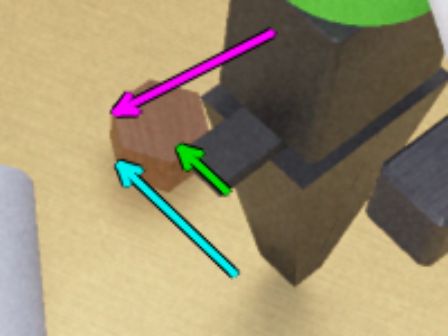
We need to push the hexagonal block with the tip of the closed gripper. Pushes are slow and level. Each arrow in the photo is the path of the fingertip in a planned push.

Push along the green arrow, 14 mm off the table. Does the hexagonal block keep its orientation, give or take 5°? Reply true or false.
true
